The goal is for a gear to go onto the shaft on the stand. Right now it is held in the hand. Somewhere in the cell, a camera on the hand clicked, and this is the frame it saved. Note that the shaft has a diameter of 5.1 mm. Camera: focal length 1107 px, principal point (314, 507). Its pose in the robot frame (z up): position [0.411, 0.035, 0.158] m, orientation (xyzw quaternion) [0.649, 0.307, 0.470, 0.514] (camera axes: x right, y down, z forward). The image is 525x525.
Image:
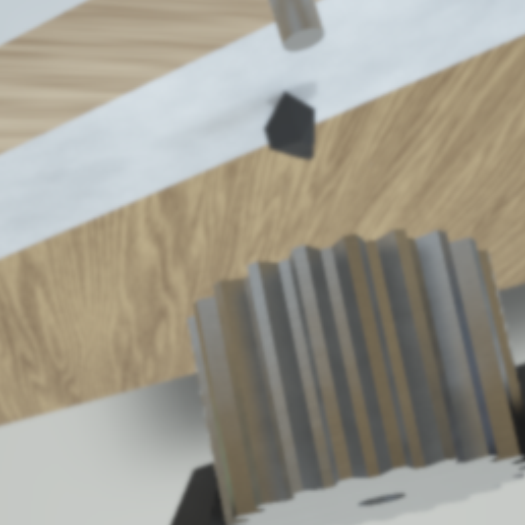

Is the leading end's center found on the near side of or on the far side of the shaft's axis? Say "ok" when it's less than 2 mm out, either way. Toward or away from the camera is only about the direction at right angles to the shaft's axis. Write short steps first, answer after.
Leading end at (339, 297), shaft at (303, 40)
Gap along the axis ≈ 29.8 mm
Pushed straight on, it lands at (262, 51)
Its miss has a component of 2.6 px to the near side
Scale that way ≈ 3.76 px/mm
Offset = 2.6 / 3.76 = 0.7 mm
So: ok

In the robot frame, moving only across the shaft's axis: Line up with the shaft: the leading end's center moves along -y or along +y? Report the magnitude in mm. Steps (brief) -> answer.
Move right ≈ 4.9 mm, along [0.29, 0.96, 0.00]
Move to the far side ≈ 0.7 mm, along [0.96, -0.29, 0.00]
y: 4.9 × 0.96 + 0.7 × -0.29 = 4.5 mm
So: +y, 4.5 mm

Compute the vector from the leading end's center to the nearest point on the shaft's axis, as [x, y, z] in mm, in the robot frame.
[2.1, 4.5, 0.0]

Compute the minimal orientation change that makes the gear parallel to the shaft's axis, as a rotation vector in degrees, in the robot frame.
[-2, 9, 0]

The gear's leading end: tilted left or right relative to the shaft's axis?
right

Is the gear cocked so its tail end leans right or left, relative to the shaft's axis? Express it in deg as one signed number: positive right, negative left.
-5

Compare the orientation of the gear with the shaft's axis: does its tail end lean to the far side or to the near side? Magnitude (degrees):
near side, 8 deg

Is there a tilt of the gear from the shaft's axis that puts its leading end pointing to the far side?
yes

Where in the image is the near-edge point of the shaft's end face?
(301, 30)

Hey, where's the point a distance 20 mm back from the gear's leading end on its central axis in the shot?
(374, 465)

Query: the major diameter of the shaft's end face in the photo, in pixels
44 px

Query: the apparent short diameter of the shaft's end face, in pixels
19 px

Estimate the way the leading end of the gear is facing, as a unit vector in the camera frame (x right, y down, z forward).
[-0.19, -0.97, 0.16]

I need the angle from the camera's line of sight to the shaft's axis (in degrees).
66 deg

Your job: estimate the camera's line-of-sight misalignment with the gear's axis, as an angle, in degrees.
71 deg

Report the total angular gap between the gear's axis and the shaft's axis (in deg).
9 deg
